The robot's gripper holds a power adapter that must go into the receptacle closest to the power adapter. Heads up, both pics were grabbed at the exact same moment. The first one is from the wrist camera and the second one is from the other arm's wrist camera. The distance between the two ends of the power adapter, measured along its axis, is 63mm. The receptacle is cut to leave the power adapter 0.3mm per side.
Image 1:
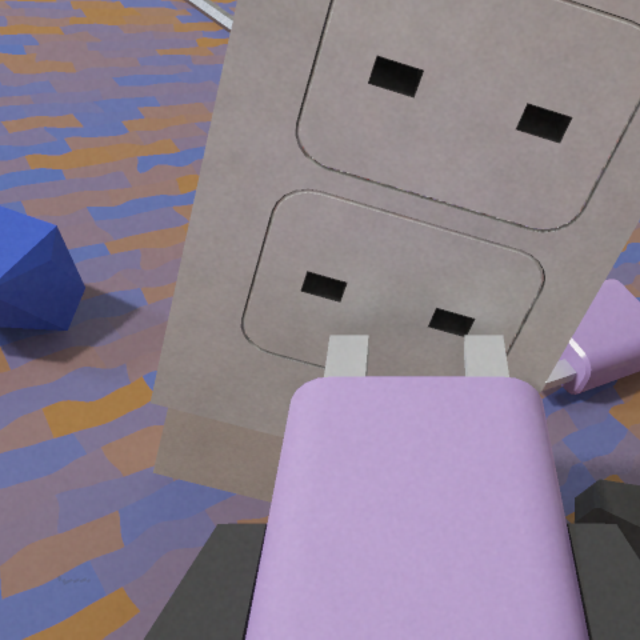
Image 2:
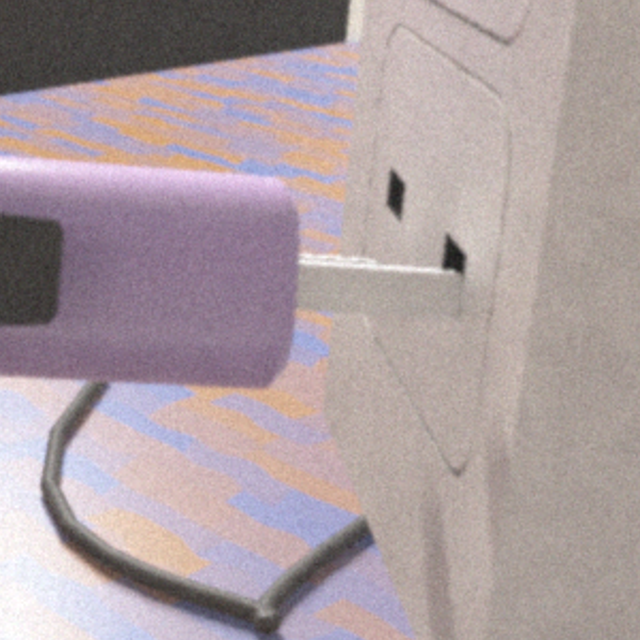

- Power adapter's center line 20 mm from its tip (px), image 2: (208, 273)
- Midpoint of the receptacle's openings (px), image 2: (422, 227)
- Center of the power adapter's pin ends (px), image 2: (410, 286)
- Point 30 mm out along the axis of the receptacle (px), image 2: (125, 217)
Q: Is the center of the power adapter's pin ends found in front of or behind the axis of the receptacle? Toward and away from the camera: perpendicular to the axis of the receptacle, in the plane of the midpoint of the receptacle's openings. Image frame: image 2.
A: In front
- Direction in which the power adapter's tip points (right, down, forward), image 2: [0.98, 0.08, 0.18]
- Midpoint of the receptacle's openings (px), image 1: (388, 305)
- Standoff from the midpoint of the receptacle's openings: 2.4 mm
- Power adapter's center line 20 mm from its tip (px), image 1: (416, 440)
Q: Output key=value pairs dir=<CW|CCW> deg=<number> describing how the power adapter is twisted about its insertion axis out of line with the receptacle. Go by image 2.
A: dir=CCW deg=18
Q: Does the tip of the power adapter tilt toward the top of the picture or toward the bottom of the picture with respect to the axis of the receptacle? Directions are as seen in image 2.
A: Down
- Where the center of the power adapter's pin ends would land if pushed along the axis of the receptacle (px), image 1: (417, 332)
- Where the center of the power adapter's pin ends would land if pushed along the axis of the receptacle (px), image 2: (434, 287)
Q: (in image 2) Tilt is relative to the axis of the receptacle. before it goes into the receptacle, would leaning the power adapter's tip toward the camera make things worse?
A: no
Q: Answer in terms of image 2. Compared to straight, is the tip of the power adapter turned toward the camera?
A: No
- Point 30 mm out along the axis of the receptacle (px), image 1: (369, 462)
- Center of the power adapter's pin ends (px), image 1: (416, 342)
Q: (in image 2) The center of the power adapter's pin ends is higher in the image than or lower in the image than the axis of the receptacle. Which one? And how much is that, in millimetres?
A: Lower, 5.9 mm
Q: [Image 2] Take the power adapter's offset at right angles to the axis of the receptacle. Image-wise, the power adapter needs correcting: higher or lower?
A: Higher
